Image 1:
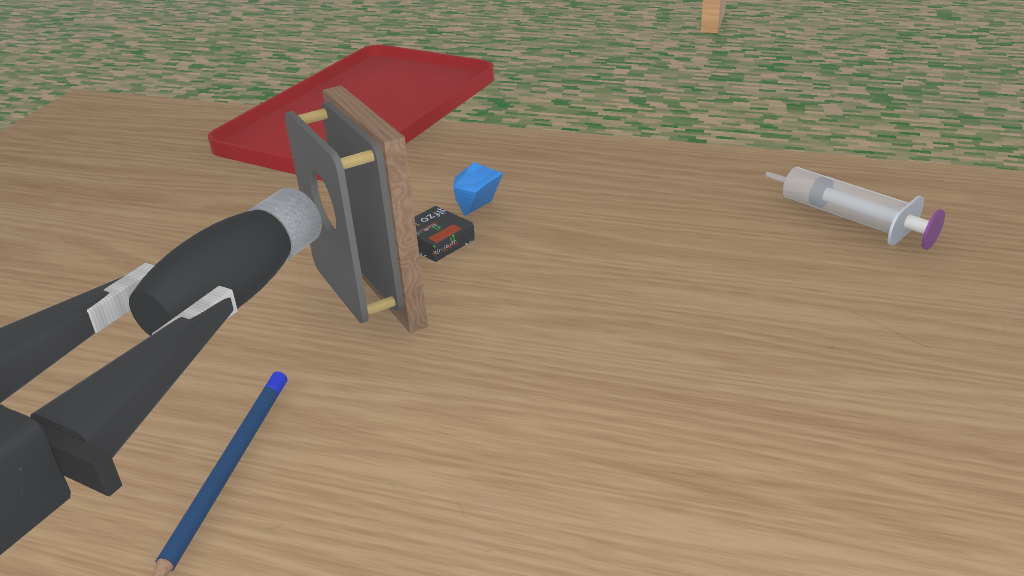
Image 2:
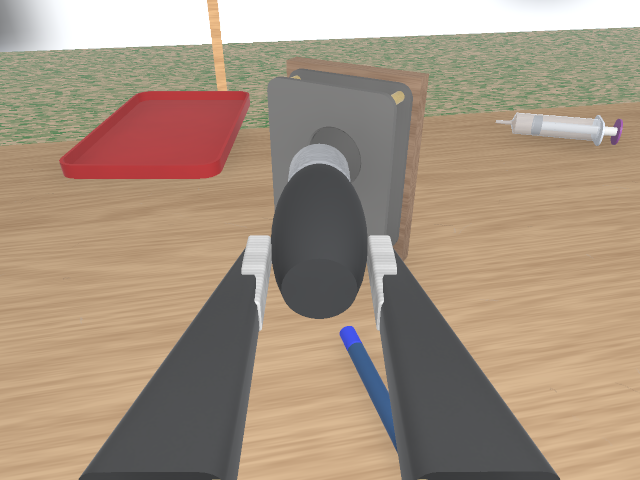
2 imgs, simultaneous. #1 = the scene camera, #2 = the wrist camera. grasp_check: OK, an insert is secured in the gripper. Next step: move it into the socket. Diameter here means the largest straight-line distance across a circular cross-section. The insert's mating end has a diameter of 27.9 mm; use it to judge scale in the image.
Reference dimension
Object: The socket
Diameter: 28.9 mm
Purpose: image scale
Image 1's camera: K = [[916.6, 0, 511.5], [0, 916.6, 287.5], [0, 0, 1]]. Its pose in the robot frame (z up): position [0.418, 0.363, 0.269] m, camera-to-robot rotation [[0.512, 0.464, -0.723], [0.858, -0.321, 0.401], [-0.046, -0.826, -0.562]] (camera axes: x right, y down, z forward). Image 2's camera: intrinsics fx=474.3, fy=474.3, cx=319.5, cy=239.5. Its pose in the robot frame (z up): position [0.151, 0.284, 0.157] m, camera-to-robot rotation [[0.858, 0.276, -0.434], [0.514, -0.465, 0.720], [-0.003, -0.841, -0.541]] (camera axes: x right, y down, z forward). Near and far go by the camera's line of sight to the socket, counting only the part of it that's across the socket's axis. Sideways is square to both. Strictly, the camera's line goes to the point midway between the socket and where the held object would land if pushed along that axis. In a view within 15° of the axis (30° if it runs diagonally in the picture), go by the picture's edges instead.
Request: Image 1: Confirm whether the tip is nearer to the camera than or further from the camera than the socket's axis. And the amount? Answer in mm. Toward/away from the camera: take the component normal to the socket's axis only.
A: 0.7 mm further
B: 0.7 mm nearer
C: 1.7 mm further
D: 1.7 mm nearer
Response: C
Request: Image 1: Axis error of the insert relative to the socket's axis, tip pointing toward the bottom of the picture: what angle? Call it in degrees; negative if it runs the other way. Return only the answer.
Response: -14
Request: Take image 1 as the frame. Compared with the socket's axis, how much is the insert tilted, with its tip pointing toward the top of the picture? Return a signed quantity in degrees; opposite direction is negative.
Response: 14
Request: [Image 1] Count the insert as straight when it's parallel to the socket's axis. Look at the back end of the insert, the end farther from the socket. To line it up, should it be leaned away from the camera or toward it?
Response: Away
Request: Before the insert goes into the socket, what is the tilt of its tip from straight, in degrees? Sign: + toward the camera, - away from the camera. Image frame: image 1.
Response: -28°
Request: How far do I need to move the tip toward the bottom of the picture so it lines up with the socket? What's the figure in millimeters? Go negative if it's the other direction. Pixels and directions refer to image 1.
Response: -1.9
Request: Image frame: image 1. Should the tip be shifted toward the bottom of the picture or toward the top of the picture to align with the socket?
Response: up
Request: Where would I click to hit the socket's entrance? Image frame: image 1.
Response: (323, 202)
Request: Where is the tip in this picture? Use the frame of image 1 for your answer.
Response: (298, 214)
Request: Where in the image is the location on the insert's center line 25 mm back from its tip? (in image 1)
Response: (262, 239)
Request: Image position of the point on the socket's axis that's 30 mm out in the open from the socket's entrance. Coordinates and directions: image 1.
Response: (260, 221)
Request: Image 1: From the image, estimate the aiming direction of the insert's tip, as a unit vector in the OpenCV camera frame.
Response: [0.47, -0.51, 0.72]
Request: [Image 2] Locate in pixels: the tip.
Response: (319, 170)
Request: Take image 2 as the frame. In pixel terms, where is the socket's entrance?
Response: (333, 157)
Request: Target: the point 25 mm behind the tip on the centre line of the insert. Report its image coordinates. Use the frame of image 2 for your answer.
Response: (319, 194)
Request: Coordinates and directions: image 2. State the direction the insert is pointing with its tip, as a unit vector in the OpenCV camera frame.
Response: [0.00, -0.53, 0.85]
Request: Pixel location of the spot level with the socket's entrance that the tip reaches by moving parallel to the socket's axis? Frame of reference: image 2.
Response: (332, 162)
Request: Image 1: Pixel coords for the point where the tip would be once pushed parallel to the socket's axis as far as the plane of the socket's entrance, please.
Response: (323, 206)
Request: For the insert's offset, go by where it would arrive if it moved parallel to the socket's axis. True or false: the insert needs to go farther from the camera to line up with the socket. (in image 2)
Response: False
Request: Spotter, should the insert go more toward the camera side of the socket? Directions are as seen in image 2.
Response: Yes
